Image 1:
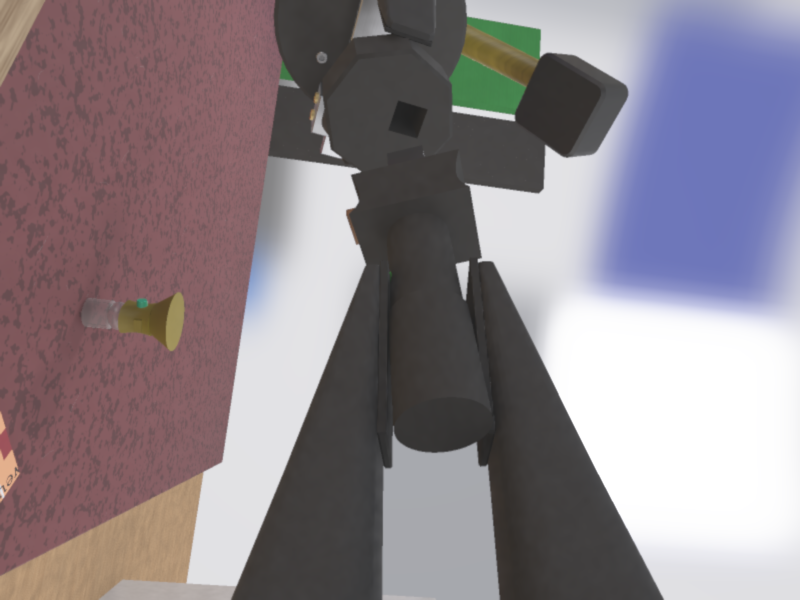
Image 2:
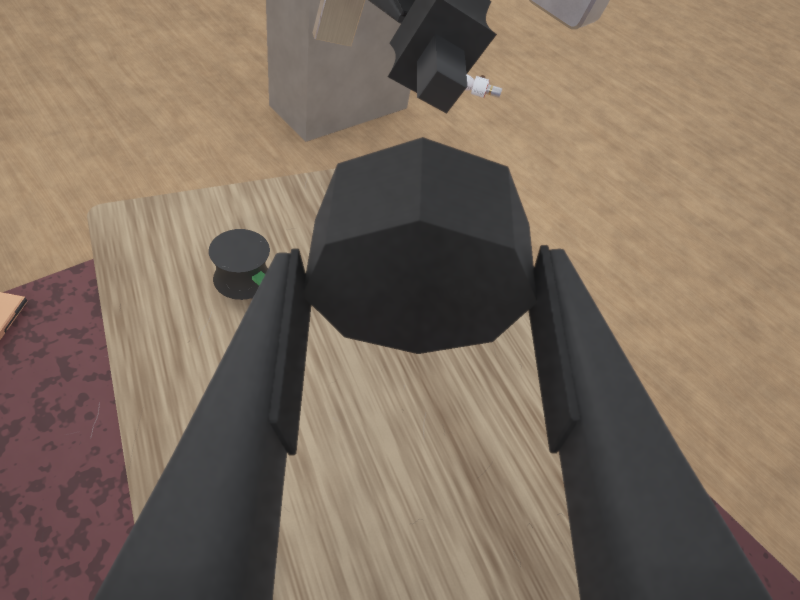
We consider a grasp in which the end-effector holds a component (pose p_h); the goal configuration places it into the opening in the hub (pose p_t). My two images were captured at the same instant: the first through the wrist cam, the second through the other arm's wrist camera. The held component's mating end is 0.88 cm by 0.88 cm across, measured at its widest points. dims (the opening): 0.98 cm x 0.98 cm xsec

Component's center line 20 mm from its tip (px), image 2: (440, 48)
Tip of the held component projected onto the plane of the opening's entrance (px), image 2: (440, 220)
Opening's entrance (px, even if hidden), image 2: (428, 199)
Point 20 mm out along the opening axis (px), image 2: (430, 129)
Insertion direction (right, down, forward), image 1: [-0.11, -0.62, 0.77]
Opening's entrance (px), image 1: (407, 119)
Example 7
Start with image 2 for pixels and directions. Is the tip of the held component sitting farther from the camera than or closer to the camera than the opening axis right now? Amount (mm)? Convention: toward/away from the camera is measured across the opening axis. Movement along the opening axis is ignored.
6.2 mm farther
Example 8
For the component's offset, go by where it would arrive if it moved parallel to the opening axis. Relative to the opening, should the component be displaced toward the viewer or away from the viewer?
Toward the viewer
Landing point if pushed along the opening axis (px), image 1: (391, 106)
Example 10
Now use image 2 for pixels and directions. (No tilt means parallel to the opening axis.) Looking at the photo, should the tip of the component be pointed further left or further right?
It should be pointed further left.
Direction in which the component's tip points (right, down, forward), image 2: [-0.02, 0.80, -0.60]
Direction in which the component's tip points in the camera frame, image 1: [-0.05, -0.64, 0.77]
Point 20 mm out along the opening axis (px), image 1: (416, 146)
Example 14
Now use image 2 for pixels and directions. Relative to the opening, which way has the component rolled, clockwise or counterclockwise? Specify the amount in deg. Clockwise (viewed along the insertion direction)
32° counterclockwise
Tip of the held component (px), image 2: (442, 93)
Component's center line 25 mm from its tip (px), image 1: (415, 216)
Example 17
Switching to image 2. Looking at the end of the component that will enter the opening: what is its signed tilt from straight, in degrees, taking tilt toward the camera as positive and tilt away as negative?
3°
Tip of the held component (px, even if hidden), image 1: (408, 164)
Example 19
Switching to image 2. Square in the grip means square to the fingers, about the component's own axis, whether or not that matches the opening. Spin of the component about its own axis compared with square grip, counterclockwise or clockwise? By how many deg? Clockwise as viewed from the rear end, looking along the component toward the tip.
11° counterclockwise
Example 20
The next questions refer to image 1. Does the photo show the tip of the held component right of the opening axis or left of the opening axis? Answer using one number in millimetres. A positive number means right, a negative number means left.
-3.5
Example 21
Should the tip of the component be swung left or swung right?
It should be swung left.
